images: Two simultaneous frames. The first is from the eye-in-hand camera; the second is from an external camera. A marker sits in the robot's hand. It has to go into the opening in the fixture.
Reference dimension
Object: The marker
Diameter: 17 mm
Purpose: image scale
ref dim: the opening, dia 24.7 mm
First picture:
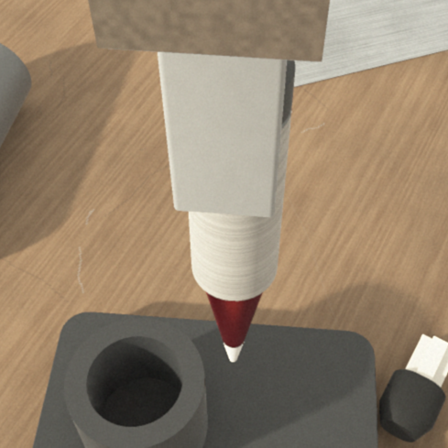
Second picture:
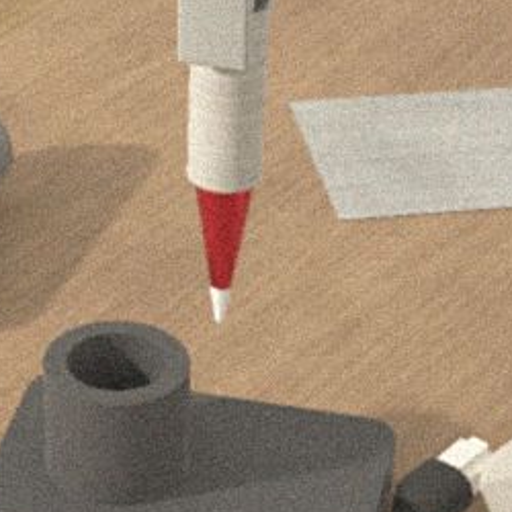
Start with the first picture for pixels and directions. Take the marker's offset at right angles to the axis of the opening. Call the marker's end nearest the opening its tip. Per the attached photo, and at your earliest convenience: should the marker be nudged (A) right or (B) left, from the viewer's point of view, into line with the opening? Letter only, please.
B
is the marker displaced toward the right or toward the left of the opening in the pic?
toward the right
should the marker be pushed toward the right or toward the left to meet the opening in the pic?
toward the left
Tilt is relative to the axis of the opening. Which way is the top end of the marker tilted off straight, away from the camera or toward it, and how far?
Away from the camera, 3 degrees
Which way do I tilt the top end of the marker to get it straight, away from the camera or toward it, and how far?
Toward the camera, 3 degrees
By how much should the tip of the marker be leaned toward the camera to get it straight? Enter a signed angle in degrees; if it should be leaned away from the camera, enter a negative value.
-3°
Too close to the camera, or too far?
Too close.
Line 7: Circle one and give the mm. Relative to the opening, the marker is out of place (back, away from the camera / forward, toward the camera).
Forward, toward the camera, 5.5 mm
